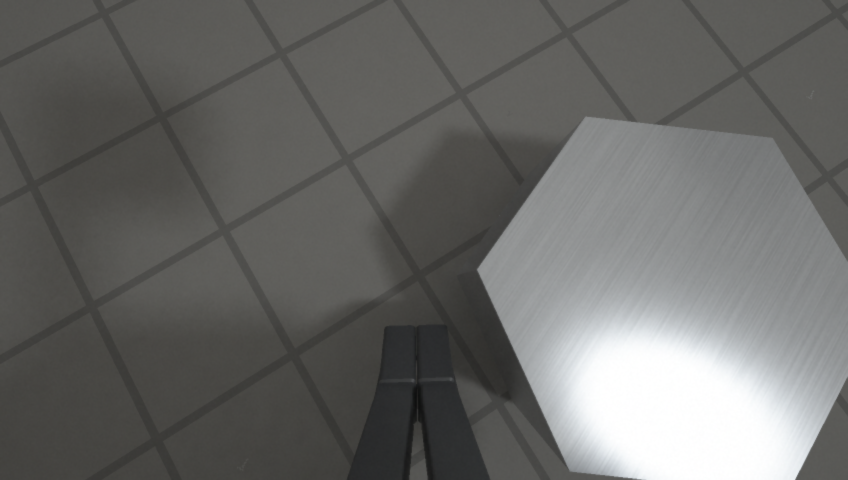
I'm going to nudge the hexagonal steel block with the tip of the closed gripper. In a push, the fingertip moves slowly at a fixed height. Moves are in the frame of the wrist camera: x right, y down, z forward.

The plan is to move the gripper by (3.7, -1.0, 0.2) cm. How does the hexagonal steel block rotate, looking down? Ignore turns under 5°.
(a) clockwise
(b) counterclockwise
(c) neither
c
